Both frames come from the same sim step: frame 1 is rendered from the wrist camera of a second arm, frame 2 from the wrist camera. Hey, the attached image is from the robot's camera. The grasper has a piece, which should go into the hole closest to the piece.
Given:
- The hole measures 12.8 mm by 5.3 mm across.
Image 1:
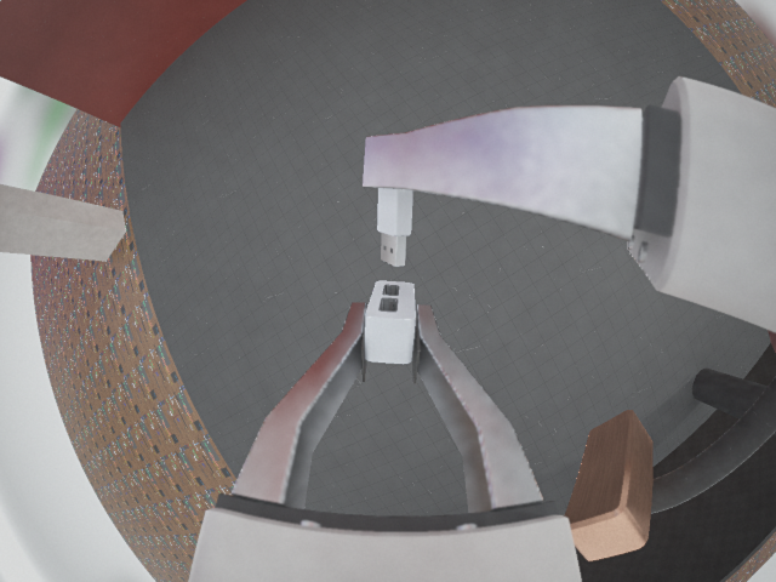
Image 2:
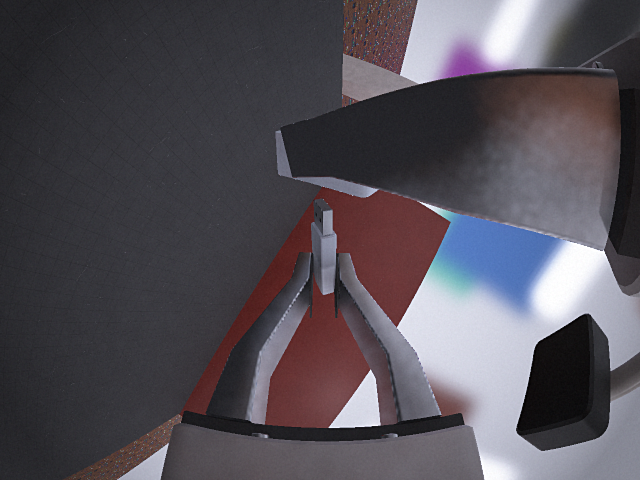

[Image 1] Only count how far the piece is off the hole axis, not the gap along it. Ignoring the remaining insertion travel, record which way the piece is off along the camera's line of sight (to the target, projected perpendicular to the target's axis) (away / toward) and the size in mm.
Toward, 4.9 mm
